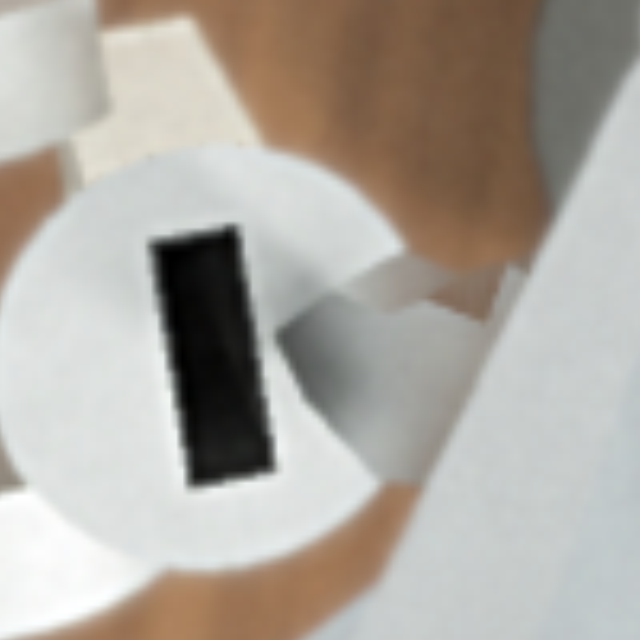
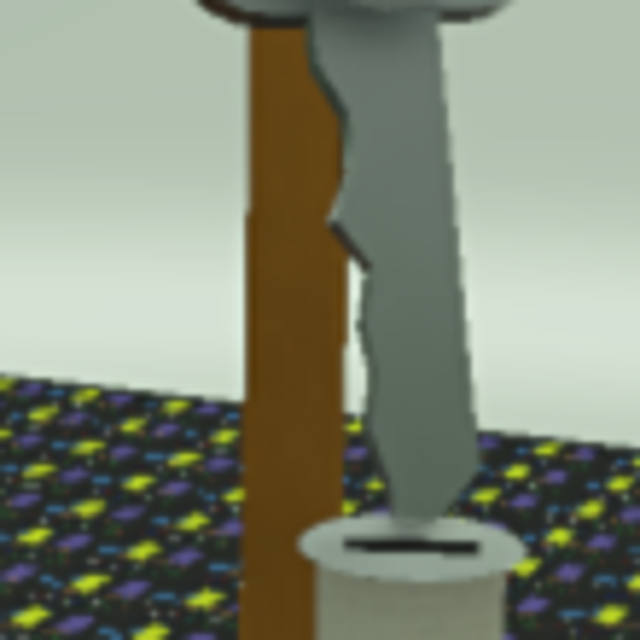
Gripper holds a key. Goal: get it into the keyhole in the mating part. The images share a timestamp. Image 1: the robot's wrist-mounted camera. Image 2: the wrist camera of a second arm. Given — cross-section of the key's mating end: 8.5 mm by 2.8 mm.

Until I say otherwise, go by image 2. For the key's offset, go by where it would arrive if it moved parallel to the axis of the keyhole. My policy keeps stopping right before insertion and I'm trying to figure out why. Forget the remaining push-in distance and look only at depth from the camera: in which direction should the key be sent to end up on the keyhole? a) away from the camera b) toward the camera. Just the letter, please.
b
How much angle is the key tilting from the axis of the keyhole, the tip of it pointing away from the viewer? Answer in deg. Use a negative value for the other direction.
-19
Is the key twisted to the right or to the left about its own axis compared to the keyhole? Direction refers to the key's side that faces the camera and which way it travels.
Right
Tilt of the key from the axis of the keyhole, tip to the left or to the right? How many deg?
7° right
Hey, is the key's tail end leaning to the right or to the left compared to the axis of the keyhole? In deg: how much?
7° left
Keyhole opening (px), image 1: (213, 357)
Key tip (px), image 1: (322, 346)
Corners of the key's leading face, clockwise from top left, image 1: (271, 333), (341, 293), (372, 360), (303, 400)
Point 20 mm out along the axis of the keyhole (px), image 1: (274, 509)
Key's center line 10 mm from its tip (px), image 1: (453, 351)
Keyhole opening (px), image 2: (412, 546)
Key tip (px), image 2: (416, 520)
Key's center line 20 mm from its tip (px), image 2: (388, 215)
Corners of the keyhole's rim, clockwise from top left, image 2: (345, 537), (480, 542), (481, 556), (343, 551)
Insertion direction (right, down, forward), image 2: [-0.04, 0.95, 0.32]
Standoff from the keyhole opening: 0.7 mm
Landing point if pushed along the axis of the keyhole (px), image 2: (416, 531)
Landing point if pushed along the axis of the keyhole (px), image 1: (320, 342)
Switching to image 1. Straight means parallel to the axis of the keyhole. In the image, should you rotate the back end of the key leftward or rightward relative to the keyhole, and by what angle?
Leftward, 18°
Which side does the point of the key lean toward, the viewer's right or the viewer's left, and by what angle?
The viewer's left, 18°
